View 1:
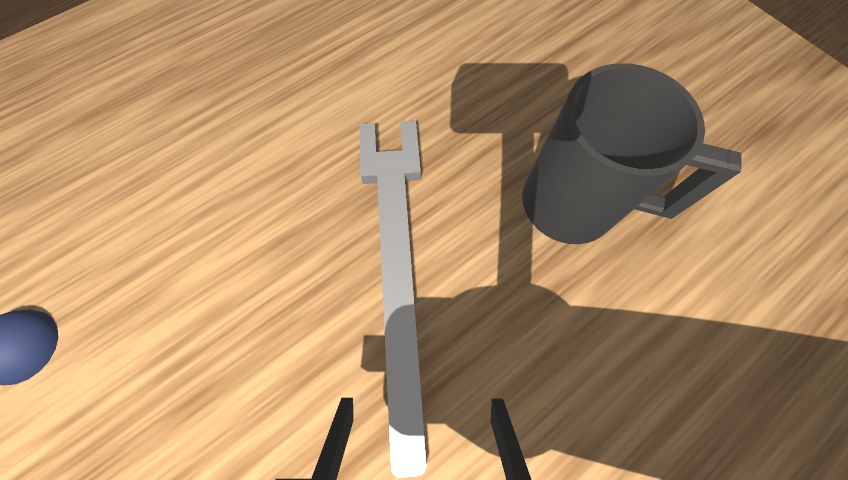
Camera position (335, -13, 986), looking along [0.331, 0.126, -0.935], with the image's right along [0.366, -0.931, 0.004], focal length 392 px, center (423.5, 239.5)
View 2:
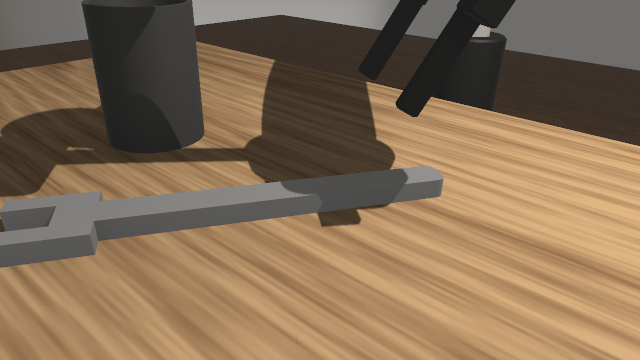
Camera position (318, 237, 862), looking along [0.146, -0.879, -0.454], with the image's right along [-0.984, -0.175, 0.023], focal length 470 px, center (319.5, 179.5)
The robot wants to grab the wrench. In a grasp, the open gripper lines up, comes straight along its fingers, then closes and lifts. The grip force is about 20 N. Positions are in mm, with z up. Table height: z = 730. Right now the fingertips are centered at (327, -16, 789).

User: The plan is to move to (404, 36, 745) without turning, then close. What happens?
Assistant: The fingers miss it, and close on air.

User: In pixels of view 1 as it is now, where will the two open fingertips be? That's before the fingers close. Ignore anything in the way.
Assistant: (344, 251) and (441, 252)

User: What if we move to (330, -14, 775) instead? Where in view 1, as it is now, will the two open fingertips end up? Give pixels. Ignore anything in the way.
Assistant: (358, 398) and (485, 399)

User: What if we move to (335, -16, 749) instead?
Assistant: (371, 388) and (483, 389)
